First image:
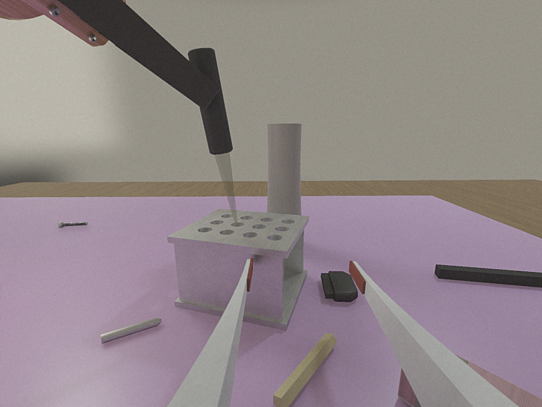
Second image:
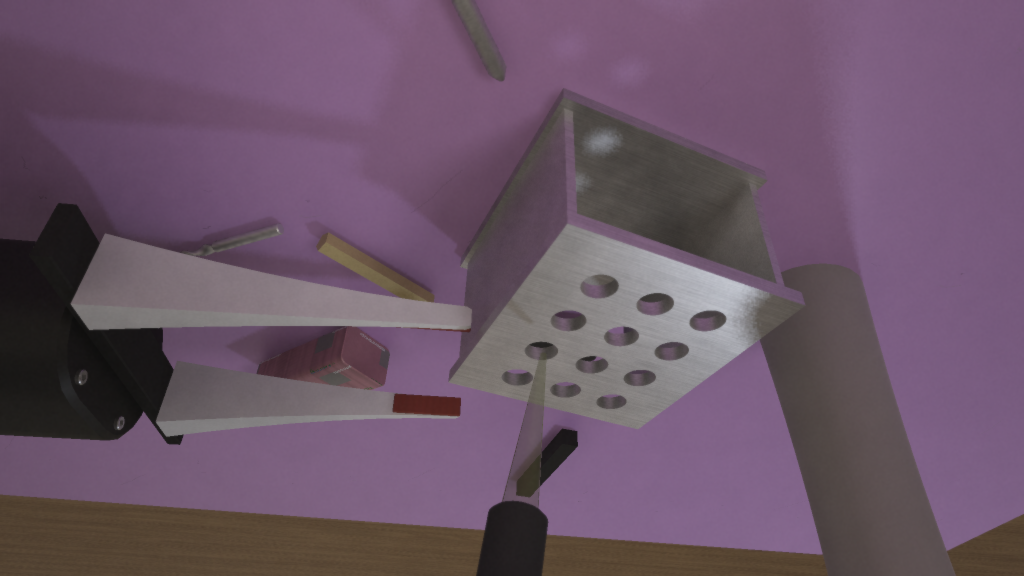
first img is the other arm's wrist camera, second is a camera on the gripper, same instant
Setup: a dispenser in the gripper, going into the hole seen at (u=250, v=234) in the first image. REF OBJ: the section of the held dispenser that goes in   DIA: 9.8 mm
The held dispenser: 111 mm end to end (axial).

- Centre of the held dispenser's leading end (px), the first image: [236, 225]
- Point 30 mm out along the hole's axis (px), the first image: [249, 194]
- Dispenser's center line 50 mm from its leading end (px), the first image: [222, 156]
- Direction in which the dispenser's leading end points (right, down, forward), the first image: [0.13, 0.92, 0.38]
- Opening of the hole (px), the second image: [541, 351]
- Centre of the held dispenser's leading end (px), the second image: [543, 354]
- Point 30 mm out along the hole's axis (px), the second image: [541, 436]
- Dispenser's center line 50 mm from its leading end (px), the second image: [520, 503]
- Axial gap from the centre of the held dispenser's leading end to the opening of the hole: 7.5 mm
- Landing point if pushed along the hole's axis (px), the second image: [543, 334]
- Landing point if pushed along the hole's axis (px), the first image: [237, 235]
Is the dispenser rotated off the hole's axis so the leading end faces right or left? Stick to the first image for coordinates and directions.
Right
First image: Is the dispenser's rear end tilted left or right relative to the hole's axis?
Left
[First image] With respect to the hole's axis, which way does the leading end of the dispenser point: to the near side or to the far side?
Far side
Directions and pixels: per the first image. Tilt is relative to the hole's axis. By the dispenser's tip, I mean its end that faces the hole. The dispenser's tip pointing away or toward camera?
away
